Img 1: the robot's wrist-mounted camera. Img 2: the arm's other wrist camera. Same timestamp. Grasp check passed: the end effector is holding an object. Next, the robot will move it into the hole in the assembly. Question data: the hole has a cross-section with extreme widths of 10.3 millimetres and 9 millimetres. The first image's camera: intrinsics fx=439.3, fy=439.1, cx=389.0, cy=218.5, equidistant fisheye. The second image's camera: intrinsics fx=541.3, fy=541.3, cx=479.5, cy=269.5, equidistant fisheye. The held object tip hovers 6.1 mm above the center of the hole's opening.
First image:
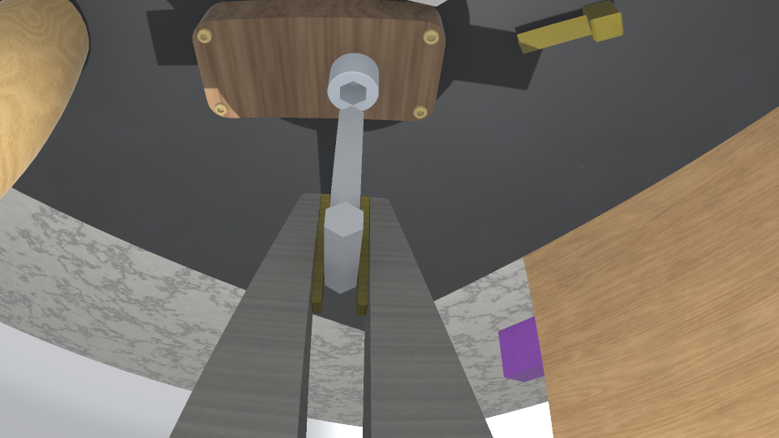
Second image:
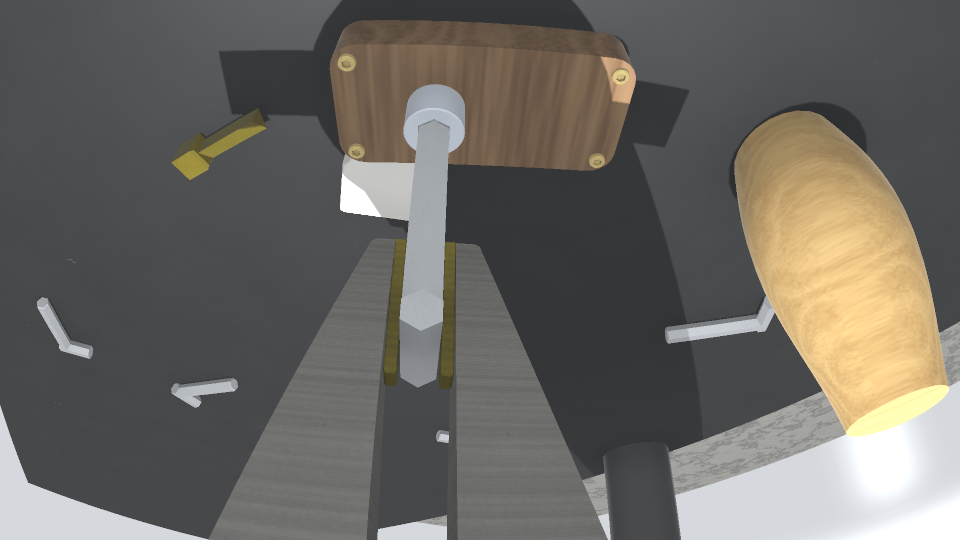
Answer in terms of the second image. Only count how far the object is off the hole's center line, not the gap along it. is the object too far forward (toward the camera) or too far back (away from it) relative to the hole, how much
too far forward, 5 mm
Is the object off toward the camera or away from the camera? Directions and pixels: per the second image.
toward the camera
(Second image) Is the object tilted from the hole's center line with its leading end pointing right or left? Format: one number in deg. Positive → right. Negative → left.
0.0
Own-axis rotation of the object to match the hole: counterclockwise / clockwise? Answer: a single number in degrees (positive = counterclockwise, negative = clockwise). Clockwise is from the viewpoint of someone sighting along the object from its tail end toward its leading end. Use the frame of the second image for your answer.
3.1
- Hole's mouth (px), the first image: (352, 93)
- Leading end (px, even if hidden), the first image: (351, 115)
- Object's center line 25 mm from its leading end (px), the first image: (347, 169)
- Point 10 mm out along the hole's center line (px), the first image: (351, 111)
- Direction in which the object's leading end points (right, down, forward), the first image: [-0.01, -0.80, 0.60]
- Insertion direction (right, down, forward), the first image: [-0.01, -0.80, 0.60]
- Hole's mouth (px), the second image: (433, 133)
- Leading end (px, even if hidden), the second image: (433, 133)
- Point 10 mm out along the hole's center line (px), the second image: (432, 156)
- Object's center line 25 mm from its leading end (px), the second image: (428, 198)
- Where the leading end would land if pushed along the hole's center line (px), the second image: (434, 119)
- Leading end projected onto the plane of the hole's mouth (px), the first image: (352, 104)
